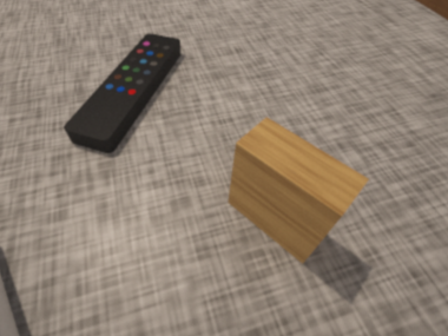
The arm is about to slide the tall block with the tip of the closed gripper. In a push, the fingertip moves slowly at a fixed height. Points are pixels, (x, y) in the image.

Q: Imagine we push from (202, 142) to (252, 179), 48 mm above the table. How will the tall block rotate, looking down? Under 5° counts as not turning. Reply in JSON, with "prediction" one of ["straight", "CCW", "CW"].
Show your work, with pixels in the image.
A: In the image, it goes mostly right.
The center of mass is at (285, 193). Projected to the push's height, it's at (289, 182).
The push's line passes below the center of mass.
Pushing right, below the center of mass, turns it counterclockwise.
Answer: {"prediction": "CCW"}
